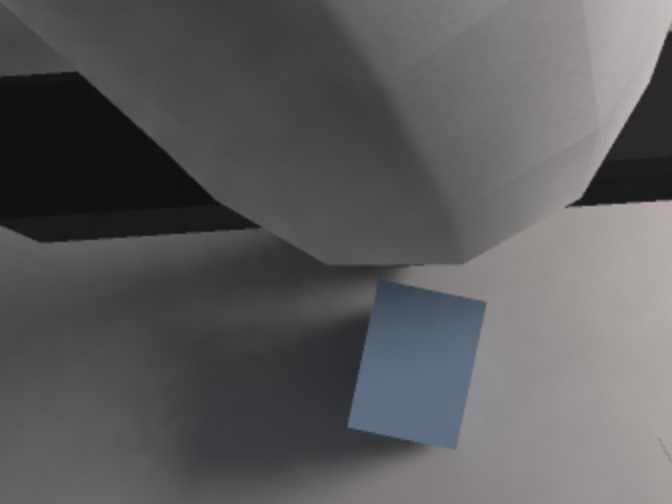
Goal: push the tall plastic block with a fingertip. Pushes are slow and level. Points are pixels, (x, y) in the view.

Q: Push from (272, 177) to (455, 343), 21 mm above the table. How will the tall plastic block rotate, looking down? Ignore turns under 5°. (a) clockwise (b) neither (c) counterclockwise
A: a
